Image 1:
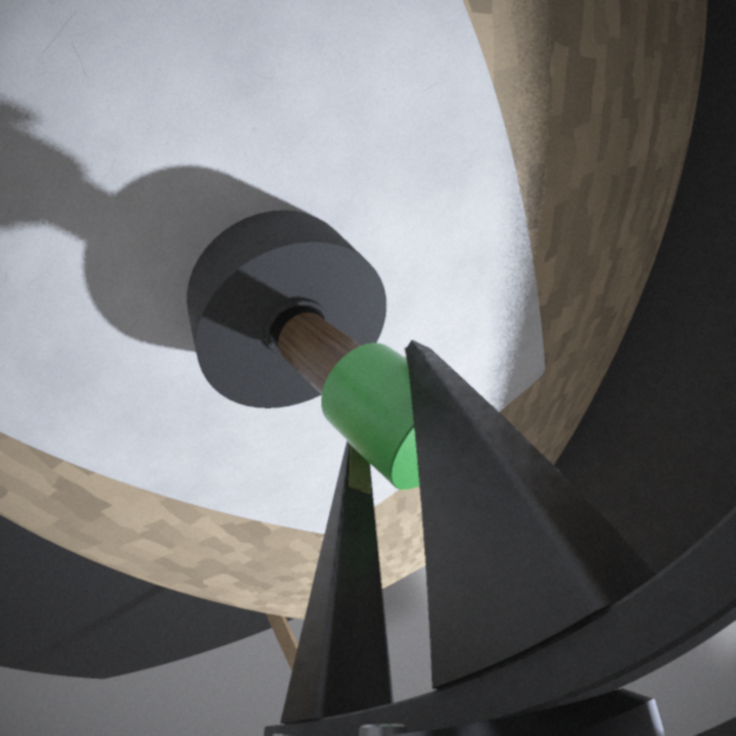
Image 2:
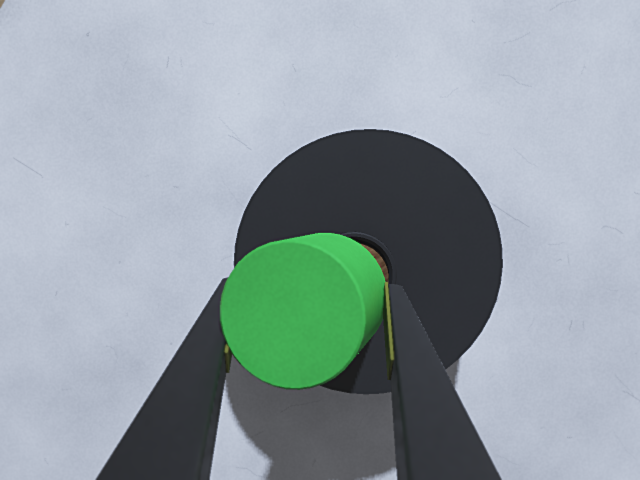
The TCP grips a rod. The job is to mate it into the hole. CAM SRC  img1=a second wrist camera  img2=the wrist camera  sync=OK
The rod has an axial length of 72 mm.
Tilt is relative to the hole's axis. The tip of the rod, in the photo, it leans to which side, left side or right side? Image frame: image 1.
left
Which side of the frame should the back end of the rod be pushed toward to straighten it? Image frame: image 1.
Left
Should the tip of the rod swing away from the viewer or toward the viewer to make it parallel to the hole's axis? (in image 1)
Toward
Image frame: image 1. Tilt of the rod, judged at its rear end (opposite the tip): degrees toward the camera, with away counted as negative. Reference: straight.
6°
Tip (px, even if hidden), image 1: [301, 337]
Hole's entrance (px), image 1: [297, 330]
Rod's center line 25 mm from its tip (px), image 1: [336, 366]
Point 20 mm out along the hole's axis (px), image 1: [315, 361]
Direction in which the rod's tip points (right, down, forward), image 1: [-0.60, -0.45, 0.66]
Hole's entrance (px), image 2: [353, 275]
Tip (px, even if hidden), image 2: [354, 277]
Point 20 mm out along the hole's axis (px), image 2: [357, 288]
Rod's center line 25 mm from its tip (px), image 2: [337, 287]
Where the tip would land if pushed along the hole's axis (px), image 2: [353, 274]
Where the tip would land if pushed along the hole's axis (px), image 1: [297, 330]
